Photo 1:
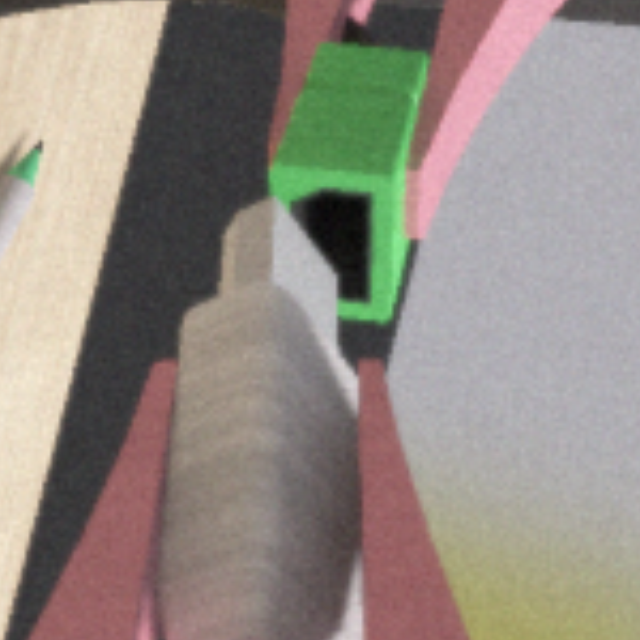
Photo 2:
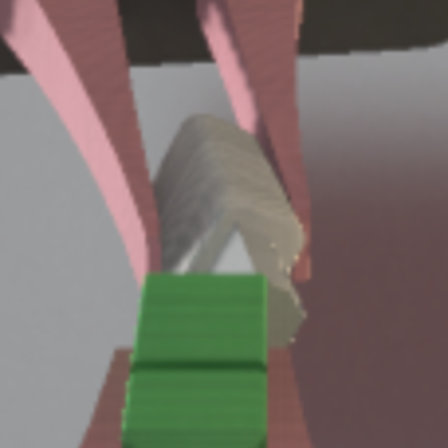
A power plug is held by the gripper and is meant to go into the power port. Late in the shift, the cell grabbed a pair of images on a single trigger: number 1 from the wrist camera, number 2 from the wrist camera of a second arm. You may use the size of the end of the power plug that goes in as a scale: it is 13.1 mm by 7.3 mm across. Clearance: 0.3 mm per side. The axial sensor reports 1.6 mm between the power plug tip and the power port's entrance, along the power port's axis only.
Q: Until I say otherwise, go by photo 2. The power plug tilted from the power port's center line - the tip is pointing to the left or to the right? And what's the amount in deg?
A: right, 10°
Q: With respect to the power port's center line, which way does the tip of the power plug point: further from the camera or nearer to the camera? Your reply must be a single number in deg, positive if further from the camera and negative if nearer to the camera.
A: -6
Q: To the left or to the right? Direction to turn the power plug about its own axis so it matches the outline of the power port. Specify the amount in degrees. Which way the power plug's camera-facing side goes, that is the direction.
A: left, 29°
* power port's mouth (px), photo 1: (331, 245)
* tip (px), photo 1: (277, 248)
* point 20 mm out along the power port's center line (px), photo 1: (293, 369)
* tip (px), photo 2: (257, 339)
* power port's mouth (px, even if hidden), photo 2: (206, 347)
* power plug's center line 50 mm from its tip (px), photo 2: (195, 171)
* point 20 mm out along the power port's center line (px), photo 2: (212, 252)
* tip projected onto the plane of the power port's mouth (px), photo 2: (257, 347)
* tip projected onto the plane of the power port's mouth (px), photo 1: (280, 239)
